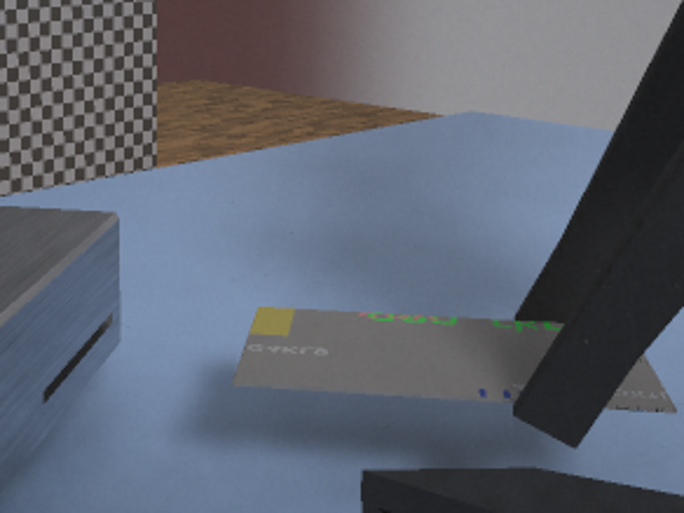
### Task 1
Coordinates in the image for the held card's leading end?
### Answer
[245, 342]

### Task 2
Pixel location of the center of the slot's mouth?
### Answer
[80, 354]

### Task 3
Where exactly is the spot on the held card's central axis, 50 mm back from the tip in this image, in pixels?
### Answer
[477, 356]

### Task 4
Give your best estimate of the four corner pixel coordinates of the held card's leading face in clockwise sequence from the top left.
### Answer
[257, 308], [257, 311], [232, 383], [232, 379]

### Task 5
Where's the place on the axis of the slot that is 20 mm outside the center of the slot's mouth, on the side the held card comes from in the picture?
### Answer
[166, 361]

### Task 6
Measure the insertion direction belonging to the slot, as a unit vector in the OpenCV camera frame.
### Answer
[-0.98, -0.07, 0.19]

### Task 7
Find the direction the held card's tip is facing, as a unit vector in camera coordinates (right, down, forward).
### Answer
[-0.99, -0.05, 0.14]

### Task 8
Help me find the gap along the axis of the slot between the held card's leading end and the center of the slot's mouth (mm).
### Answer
38.2 mm

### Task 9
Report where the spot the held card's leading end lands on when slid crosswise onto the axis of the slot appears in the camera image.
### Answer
[246, 367]

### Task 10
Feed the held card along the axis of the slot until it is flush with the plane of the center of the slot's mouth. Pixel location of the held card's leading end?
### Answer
[79, 330]

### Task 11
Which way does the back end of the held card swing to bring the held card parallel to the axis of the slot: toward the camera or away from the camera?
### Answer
Toward

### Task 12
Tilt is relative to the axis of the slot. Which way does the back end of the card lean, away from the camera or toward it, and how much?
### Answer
Away from the camera, 3 degrees.

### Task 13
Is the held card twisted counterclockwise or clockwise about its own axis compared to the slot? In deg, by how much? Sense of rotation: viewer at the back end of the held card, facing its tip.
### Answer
Clockwise, 1 deg

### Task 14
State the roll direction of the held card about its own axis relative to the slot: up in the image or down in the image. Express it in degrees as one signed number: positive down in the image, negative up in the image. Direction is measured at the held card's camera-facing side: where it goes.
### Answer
-1

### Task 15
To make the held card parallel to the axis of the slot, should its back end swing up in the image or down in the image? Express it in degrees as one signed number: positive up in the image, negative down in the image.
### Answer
-1

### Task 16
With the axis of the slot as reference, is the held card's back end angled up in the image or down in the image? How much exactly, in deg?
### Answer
Up, 1 deg

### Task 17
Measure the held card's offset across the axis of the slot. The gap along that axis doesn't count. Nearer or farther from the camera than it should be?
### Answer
nearer

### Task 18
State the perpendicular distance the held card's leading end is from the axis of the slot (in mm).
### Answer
6.3 mm

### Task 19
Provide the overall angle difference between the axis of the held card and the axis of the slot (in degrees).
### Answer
3 deg
